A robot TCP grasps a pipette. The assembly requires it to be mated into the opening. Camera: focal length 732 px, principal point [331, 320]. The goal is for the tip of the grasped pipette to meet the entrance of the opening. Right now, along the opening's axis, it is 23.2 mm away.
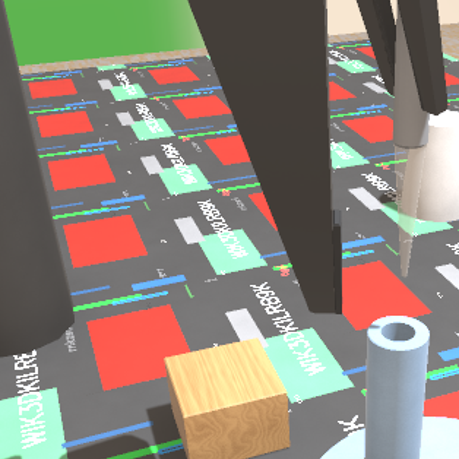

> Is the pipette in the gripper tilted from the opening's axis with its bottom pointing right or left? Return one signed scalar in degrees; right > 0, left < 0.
+0.3
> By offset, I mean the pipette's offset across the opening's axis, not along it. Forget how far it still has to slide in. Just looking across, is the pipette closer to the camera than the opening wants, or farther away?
farther away
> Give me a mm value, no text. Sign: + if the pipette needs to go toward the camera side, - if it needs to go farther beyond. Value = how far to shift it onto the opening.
3
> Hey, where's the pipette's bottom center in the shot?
[404, 275]
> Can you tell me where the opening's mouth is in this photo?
[398, 331]
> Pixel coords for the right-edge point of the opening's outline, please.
[415, 332]
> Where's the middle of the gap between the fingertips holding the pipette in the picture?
[416, 102]
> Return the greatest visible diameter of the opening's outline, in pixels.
35 px
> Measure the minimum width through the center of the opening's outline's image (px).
19 px
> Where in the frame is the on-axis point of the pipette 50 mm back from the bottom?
[410, 142]
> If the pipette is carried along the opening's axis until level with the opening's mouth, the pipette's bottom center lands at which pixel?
[401, 328]
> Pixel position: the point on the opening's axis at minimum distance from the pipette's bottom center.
[400, 278]
